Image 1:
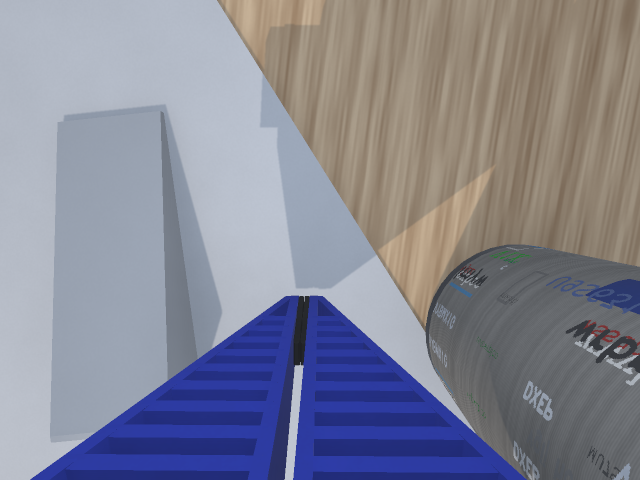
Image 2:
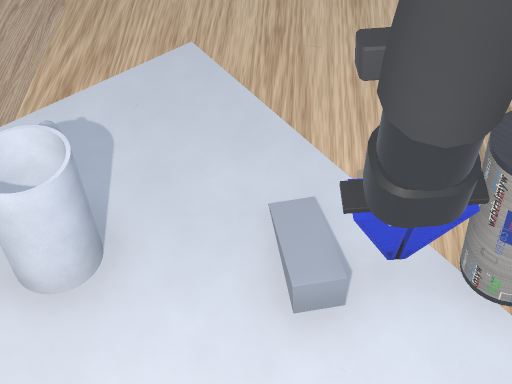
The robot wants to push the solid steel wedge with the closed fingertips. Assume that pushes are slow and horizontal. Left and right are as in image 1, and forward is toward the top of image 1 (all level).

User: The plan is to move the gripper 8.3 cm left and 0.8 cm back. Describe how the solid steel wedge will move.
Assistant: It slides, and turns clockwise by about 45° (seen from above).

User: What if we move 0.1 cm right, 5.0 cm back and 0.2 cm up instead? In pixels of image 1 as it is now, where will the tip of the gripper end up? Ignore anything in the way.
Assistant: (308, 443)

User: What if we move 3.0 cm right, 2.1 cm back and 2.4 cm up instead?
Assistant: (403, 396)
